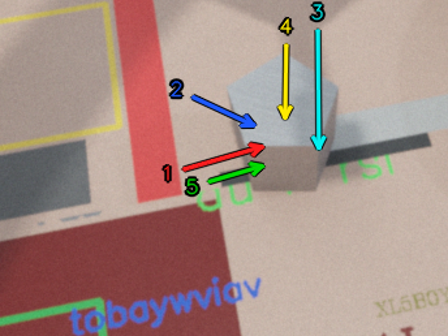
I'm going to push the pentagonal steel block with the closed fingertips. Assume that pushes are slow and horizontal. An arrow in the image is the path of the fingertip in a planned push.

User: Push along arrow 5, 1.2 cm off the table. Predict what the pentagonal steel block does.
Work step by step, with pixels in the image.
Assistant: The push goes from (209, 181) to (262, 166).
In the image, it goes mostly right.
The center of mass is at (283, 129). Projected to the push's height, it's at (284, 140).
The push's line passes below the center of mass.
Pushing right, below the center of mass, turns it counterclockwise.
Answer: It slides, and turns counterclockwise by about 25° (seen from above).
